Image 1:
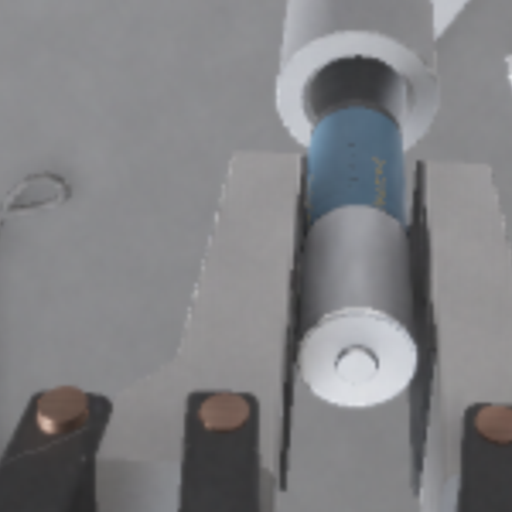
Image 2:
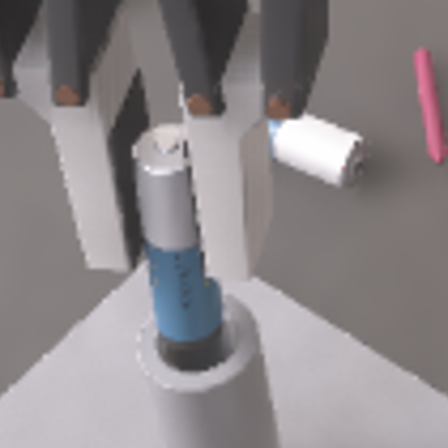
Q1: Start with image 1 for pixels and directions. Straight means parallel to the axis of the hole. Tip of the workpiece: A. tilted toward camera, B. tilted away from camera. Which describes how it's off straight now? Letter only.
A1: B

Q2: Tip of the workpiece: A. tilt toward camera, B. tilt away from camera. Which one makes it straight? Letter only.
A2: A

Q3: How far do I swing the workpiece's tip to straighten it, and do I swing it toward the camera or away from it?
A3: 8°, toward the camera

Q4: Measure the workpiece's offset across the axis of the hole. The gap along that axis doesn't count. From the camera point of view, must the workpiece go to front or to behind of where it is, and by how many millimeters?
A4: To front, 2.0 mm
